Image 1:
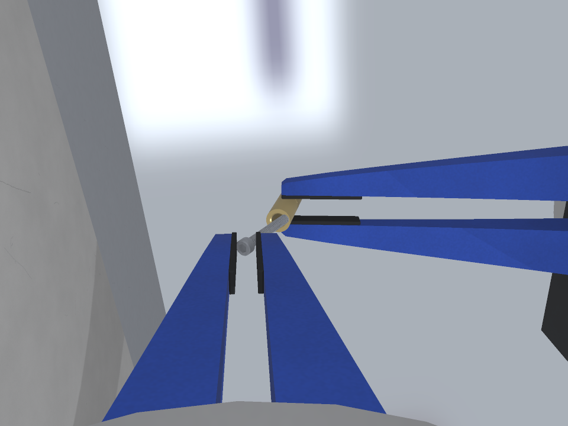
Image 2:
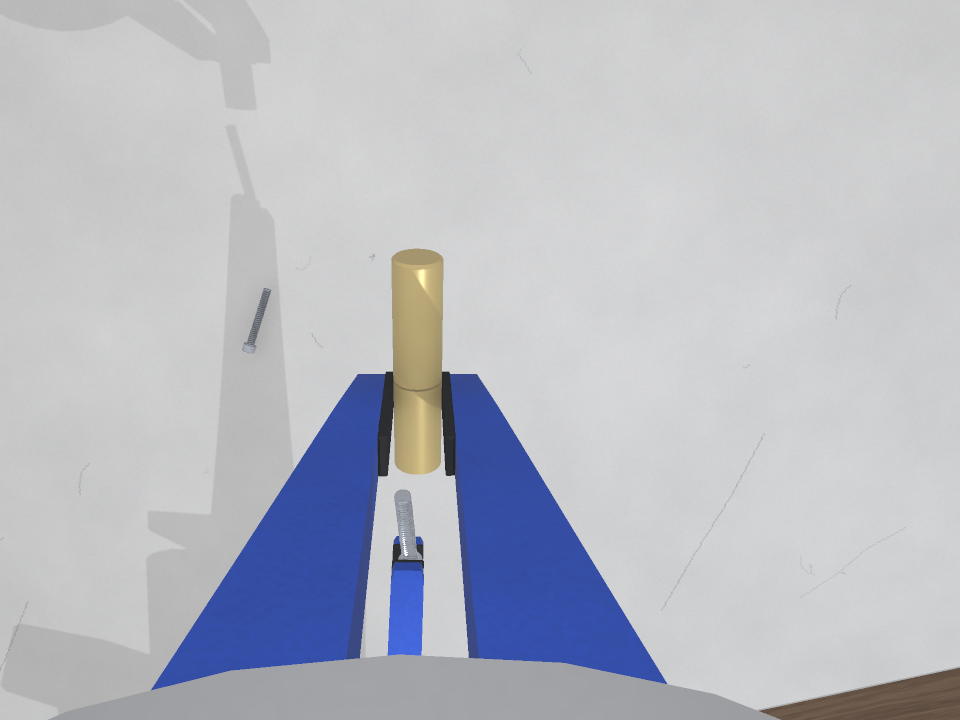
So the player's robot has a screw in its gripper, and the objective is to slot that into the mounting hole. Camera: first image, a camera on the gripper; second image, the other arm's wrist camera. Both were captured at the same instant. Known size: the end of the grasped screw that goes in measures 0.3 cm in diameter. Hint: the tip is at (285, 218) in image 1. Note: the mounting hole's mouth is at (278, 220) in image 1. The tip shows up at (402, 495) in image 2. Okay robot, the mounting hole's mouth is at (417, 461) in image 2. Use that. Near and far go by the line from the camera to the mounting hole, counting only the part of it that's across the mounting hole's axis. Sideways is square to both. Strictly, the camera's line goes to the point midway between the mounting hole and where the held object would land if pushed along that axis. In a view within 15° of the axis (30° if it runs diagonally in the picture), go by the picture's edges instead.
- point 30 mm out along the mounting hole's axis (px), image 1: (257, 258)
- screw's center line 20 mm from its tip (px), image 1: (250, 242)
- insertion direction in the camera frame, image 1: [0.18, -0.32, 0.93]
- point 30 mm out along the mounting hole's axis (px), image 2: (418, 594)
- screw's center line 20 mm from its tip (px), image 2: (409, 556)
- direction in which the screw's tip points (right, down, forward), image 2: [0.00, -0.69, -0.72]
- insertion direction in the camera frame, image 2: [0.03, -0.89, -0.46]
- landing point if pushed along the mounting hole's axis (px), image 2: (402, 471)
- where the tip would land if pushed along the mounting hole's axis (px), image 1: (287, 213)

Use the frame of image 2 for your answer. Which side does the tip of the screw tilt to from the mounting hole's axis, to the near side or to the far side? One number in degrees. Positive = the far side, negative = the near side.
-19.1

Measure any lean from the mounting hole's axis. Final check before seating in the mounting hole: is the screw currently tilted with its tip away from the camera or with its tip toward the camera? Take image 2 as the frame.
It is tilted with its tip 19.1° toward the camera.

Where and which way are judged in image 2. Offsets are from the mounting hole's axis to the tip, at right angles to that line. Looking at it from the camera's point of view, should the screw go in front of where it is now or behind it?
behind

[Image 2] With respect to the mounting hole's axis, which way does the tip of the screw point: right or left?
left

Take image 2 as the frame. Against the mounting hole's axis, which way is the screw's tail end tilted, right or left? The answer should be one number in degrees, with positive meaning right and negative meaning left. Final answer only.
3.2
